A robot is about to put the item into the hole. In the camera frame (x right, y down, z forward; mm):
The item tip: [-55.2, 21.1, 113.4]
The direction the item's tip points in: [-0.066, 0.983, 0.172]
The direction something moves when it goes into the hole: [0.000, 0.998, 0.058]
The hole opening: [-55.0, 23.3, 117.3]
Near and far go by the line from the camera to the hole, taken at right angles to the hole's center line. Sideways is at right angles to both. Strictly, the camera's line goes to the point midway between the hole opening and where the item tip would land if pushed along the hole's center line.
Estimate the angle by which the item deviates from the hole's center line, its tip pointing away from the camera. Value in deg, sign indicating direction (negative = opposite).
8
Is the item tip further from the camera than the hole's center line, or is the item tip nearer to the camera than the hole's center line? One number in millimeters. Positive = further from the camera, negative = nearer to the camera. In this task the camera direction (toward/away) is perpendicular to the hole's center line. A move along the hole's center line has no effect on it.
-3.3
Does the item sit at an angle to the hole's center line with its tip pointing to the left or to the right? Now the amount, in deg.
1° left
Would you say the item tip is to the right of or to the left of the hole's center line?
Left
